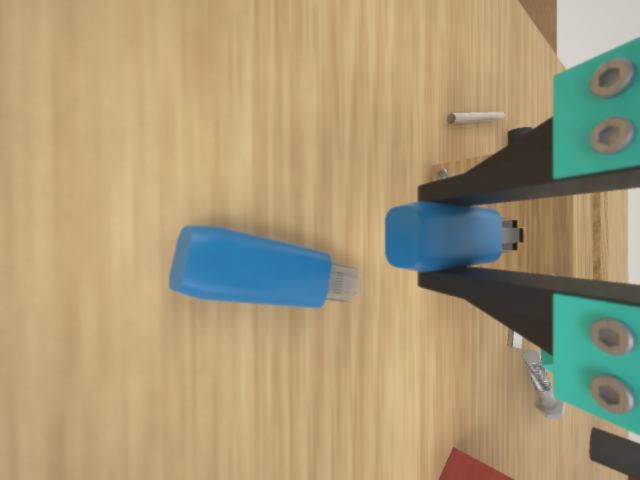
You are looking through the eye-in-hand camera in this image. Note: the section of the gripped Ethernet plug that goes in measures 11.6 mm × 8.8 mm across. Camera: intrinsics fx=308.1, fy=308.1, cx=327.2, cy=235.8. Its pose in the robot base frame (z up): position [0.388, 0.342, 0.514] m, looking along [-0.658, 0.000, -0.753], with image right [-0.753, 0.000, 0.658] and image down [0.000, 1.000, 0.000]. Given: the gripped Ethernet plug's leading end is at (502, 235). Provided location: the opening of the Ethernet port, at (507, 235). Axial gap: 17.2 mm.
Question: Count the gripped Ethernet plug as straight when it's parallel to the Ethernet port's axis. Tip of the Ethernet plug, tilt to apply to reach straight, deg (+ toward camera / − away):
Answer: -3°

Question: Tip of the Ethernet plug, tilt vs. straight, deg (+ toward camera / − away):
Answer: 3°

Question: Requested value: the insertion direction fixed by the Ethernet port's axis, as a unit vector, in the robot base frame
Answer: [-1.00, 0.00, 0.00]

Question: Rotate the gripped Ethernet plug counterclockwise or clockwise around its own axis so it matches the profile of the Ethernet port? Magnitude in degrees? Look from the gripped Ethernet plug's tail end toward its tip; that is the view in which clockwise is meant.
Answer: 0°

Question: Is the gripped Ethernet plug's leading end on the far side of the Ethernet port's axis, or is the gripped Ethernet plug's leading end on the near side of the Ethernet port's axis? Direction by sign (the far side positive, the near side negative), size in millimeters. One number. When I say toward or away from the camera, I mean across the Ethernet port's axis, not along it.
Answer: -4.3

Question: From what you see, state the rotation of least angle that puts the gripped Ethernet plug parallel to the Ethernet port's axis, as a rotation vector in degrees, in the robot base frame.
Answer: [0, -3, -1]

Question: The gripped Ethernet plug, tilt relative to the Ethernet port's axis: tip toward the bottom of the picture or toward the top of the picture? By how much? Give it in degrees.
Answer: Up, 1°

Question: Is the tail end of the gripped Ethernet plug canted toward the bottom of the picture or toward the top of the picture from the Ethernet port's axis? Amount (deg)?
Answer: Down, 1°

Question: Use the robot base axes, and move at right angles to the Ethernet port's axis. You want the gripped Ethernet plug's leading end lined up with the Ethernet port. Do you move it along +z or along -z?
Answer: -z

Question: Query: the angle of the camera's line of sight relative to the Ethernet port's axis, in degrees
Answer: 19°

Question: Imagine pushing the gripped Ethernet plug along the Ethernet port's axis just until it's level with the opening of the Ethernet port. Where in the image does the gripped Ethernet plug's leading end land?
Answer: (519, 235)

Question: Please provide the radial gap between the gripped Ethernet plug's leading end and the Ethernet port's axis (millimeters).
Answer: 4.3 mm
